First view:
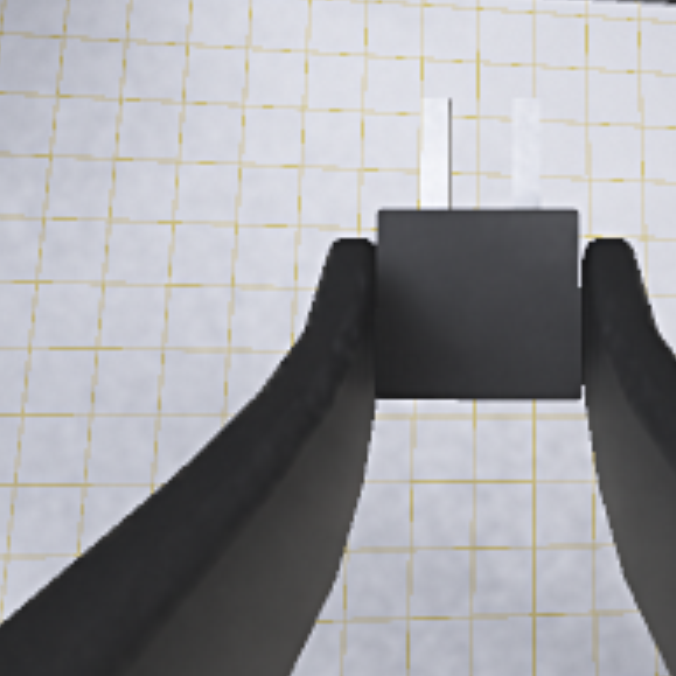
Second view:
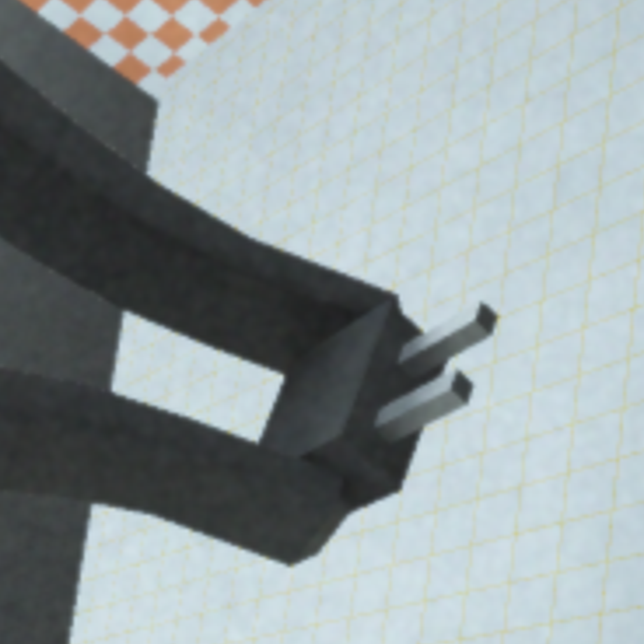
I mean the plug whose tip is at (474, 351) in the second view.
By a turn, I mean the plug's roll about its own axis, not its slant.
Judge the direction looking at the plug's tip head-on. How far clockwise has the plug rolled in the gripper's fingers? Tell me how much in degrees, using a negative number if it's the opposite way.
4
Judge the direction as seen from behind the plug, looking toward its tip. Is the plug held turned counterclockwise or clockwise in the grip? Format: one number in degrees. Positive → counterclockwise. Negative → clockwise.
4
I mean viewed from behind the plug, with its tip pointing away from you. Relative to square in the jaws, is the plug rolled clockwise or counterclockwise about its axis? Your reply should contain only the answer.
counterclockwise
